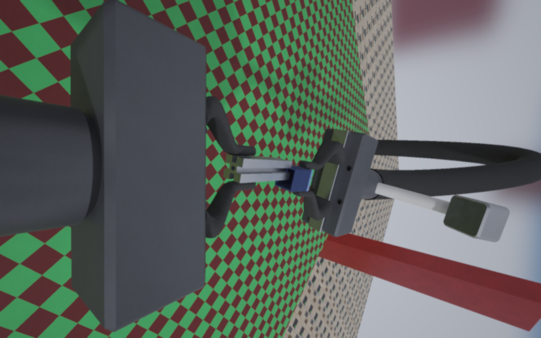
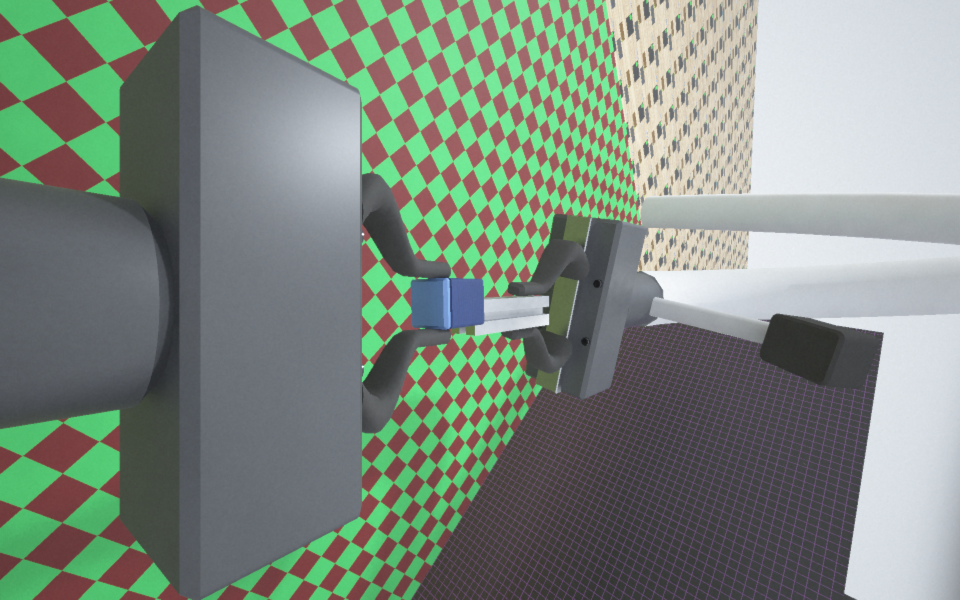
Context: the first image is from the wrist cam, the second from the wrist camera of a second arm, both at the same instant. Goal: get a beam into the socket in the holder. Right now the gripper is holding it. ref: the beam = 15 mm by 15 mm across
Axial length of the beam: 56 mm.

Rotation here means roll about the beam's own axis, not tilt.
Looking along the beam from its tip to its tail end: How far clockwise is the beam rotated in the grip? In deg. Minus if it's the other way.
-13
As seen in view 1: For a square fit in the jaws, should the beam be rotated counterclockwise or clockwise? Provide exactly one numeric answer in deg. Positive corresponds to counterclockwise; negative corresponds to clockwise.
13
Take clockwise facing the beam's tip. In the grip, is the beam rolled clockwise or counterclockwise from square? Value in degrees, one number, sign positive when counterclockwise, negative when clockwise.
13
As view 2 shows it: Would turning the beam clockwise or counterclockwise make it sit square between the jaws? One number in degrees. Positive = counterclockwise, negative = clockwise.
-13
